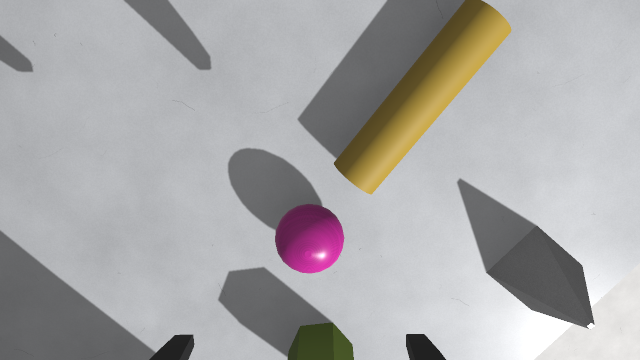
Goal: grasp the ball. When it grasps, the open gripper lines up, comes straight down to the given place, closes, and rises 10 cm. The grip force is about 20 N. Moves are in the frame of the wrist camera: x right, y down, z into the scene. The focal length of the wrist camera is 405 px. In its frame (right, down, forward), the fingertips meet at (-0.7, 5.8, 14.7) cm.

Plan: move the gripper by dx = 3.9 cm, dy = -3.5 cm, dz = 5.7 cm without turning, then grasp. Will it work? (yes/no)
no

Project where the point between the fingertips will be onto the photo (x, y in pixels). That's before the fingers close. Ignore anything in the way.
(382, 224)

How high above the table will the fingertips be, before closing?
2.2 cm

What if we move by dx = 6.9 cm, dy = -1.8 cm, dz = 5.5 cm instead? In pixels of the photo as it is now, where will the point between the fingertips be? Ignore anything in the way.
(443, 260)

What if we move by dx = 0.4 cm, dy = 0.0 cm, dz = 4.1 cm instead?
(313, 304)

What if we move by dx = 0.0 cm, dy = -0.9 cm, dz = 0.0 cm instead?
(299, 314)
